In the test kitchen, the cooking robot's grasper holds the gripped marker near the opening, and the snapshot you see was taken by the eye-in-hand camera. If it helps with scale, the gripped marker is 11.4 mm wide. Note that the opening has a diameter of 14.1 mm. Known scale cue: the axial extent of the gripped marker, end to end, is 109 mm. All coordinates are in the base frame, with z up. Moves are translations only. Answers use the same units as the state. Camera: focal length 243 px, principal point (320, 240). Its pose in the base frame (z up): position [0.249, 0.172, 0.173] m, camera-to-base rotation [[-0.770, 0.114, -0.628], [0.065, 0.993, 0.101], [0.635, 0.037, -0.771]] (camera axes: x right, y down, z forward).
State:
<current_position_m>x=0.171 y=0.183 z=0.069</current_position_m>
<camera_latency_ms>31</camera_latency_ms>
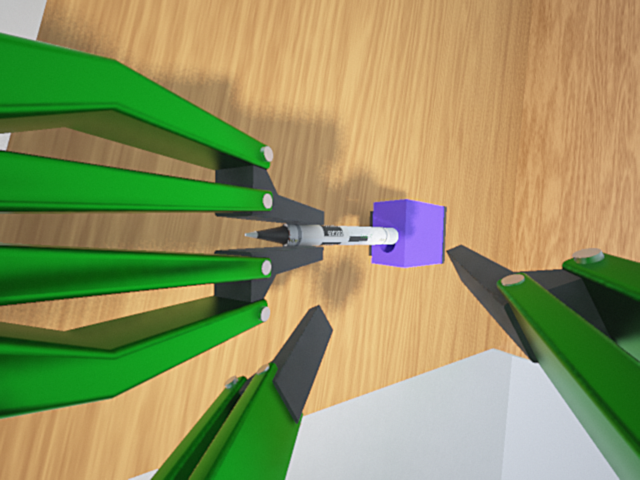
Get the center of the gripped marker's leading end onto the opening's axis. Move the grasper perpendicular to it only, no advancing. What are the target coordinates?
x=0.172 y=0.189 z=0.063
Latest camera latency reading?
31 ms
